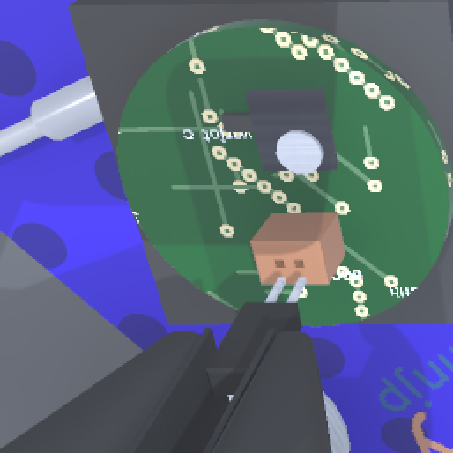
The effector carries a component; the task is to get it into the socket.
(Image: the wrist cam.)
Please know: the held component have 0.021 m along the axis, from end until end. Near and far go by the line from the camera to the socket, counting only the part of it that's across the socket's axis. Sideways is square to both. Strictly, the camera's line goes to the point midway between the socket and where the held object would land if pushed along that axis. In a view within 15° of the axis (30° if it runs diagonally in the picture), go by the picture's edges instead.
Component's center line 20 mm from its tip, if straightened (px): [231, 376]
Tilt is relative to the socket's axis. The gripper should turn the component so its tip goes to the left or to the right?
So the tip goes to the right.
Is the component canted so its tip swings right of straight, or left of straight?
Left
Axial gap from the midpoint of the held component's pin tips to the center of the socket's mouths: 0.5 cm
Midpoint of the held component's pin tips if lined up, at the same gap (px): [277, 282]
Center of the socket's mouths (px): [288, 264]
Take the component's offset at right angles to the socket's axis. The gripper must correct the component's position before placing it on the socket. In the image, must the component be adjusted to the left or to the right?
To the left
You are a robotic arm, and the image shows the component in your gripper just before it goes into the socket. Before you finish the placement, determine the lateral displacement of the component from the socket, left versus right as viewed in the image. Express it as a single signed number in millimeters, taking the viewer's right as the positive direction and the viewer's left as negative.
+1 mm
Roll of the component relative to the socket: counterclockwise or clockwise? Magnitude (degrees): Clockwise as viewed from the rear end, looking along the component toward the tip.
Clockwise, 2.1°
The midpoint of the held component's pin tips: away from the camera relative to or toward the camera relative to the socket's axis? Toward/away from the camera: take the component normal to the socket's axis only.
Toward
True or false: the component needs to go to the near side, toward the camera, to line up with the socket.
False
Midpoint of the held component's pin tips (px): [292, 280]
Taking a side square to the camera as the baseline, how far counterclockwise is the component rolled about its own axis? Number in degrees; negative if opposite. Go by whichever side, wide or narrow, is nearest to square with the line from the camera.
31.6
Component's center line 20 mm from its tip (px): [239, 378]
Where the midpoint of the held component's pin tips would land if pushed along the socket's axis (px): [304, 262]
